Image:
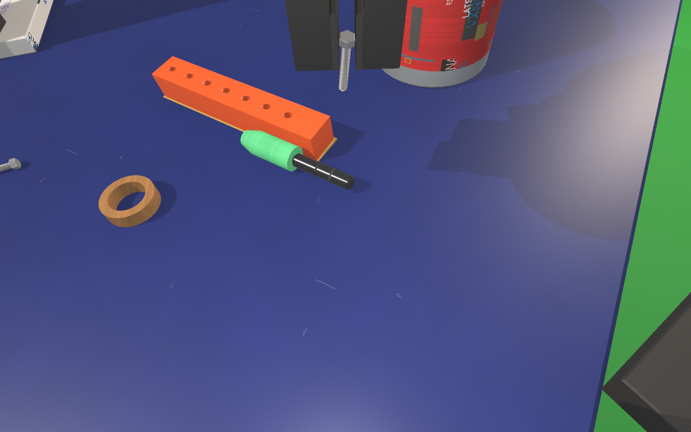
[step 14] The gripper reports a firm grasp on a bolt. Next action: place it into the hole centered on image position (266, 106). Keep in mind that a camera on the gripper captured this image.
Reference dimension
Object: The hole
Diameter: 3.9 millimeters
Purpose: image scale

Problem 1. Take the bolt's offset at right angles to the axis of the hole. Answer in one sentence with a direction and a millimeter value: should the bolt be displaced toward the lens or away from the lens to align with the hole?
It should be displaced 41 mm away from the lens.
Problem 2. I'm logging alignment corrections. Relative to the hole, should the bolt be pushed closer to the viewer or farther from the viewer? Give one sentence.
It should be pushed farther from the viewer.
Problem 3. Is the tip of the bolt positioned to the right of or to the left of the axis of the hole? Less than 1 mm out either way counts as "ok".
Right
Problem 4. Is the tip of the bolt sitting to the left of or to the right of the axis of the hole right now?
Right
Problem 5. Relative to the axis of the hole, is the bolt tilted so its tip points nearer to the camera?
No
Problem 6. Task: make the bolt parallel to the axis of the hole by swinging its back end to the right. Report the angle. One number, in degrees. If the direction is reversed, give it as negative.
-7
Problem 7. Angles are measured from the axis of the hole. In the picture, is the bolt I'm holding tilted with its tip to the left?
Yes
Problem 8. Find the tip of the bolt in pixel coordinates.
[342, 88]
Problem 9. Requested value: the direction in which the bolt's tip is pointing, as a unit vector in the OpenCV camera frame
[-0.07, 0.39, 0.92]
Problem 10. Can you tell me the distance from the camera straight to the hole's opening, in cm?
19.8 cm
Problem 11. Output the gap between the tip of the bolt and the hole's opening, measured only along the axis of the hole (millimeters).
35 mm
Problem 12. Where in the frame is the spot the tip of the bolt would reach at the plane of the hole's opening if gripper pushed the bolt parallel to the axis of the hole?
[350, 154]
